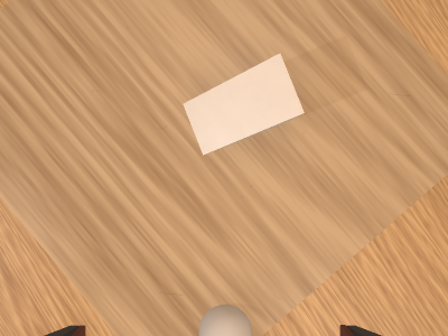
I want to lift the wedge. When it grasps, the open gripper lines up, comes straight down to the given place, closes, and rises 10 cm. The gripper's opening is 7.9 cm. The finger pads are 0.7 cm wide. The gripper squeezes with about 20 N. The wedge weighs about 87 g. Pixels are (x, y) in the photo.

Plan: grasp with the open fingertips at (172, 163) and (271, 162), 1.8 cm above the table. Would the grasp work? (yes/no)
no
